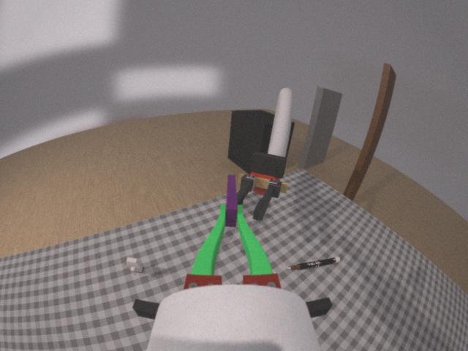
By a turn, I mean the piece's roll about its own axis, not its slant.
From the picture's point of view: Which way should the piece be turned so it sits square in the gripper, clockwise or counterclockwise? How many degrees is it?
counterclockwise, 5°
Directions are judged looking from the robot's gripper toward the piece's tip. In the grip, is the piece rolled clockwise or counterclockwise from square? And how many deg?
clockwise, 5°
